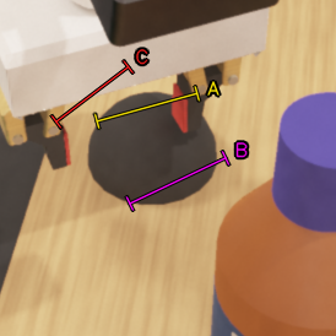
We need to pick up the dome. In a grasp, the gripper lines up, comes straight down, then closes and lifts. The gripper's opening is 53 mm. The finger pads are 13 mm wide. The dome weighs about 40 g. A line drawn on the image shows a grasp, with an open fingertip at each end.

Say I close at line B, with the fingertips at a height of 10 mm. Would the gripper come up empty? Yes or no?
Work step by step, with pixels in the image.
Open fingertips: (129, 203) and (225, 158)
Way in: clear.
The fingers overlap it by 14 mm from their tips.
They meet a corner or a slope.
That's too steep for friction to hold.
Answer: Yes
